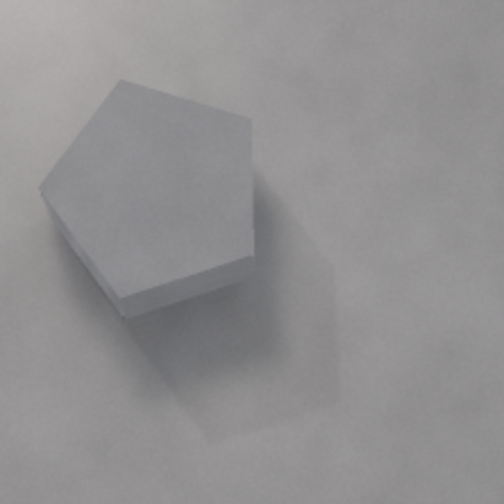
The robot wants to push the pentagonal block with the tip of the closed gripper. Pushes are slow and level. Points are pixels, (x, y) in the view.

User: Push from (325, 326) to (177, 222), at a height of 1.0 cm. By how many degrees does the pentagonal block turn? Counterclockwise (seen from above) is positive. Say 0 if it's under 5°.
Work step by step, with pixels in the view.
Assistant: In the view, it goes mostly left.
The center of mass is at (157, 202). Projected to the push's height, it's at (158, 208).
The push's line passes through the center of mass.
Pushing left, through the center of mass, slides it with almost no turn.
Answer: 0
